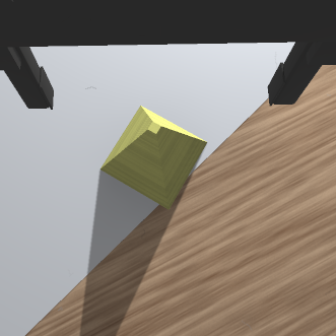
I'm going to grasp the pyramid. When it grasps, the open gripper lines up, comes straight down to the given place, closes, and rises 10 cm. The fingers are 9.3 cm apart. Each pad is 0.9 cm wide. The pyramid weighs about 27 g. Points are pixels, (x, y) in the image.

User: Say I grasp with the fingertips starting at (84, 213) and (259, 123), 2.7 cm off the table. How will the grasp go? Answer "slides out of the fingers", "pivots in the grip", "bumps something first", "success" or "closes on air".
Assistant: slides out of the fingers
